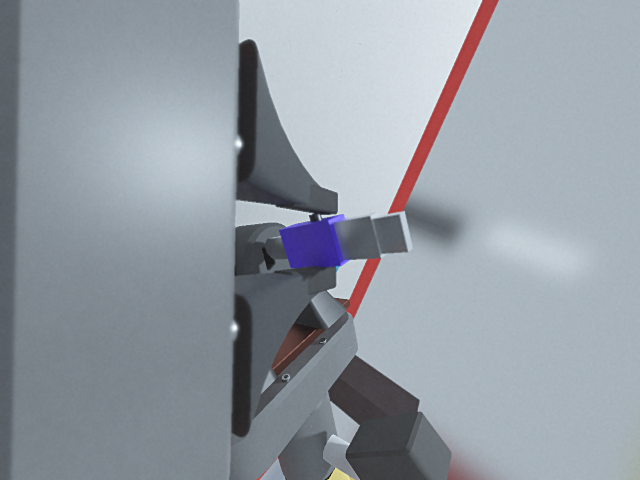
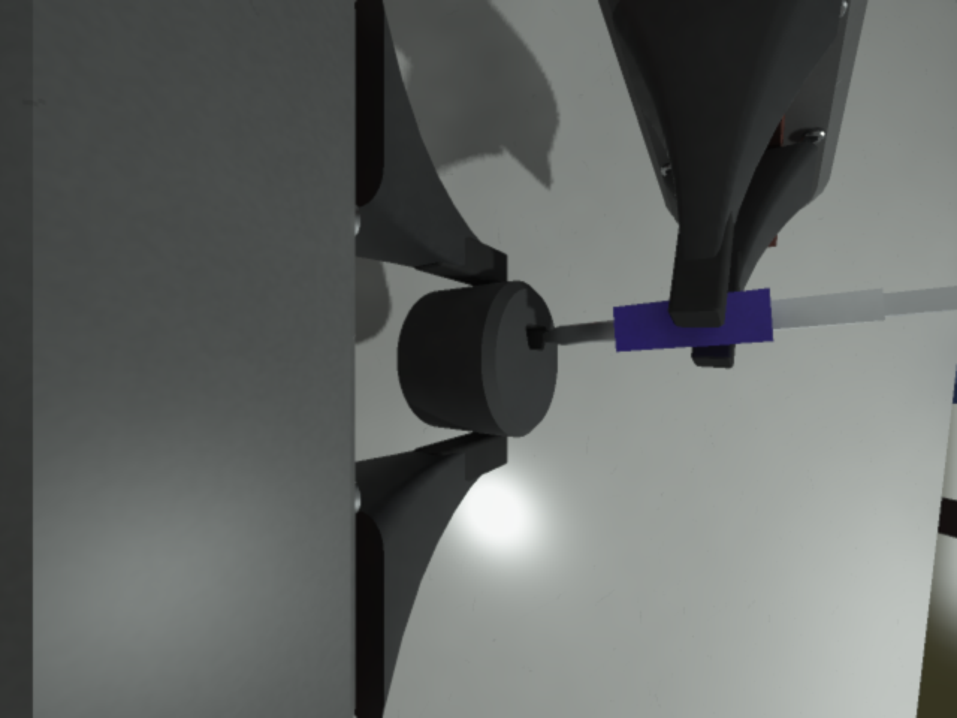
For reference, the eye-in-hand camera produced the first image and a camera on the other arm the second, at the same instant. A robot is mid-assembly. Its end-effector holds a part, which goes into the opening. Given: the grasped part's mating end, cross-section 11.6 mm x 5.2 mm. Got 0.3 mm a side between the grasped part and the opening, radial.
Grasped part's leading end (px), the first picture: x=267, y=248
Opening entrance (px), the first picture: x=269, y=257
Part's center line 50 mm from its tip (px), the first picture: x=344, y=239
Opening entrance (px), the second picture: x=536, y=337
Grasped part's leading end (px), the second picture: x=545, y=337
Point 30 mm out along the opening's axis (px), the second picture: x=658, y=333
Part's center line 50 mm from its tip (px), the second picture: x=767, y=317
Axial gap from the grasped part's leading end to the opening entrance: 0.4 mm
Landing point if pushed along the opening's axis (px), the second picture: x=544, y=337
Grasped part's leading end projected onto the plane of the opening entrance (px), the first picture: x=266, y=248
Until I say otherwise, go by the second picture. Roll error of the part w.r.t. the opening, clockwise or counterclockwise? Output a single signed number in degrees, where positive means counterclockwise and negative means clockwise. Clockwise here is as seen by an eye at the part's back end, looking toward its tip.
2
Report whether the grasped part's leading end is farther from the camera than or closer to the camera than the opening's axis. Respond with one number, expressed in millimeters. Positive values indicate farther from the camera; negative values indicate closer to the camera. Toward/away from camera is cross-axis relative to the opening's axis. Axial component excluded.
4.9
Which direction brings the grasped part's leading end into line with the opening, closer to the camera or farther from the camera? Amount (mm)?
Closer, 4.9 mm
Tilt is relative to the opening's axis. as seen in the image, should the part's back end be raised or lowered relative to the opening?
it should be lowered.
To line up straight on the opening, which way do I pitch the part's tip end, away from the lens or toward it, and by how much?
Away from the lens, 5°
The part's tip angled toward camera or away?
toward
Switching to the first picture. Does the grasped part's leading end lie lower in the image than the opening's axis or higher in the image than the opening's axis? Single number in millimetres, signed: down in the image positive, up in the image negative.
-4.7
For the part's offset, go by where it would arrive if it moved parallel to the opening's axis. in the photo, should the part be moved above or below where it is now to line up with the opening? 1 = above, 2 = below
2
